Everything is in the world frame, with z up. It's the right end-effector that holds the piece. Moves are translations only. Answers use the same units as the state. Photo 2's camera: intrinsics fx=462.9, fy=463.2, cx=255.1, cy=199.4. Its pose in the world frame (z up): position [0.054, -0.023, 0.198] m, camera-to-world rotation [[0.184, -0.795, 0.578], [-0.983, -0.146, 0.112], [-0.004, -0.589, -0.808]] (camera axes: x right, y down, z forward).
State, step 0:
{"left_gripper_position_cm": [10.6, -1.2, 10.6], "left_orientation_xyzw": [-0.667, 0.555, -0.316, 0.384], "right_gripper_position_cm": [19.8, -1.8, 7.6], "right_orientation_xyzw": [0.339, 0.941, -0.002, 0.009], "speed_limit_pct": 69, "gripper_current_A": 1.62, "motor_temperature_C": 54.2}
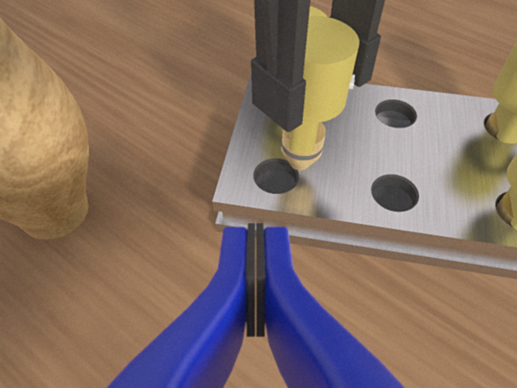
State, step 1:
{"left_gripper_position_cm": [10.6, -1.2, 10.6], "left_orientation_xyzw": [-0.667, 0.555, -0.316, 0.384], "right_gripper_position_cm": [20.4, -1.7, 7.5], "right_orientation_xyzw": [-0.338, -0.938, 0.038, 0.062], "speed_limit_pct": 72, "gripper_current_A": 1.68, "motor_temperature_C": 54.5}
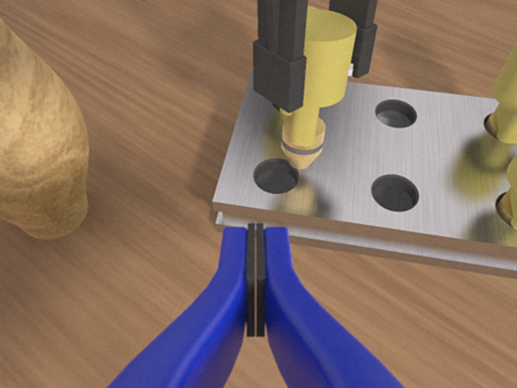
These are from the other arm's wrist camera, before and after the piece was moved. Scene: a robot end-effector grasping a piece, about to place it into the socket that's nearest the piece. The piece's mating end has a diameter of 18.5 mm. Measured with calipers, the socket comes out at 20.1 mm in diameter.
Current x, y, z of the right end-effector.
[20.4, -1.7, 7.5]
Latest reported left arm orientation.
[-0.667, 0.555, -0.316, 0.384]
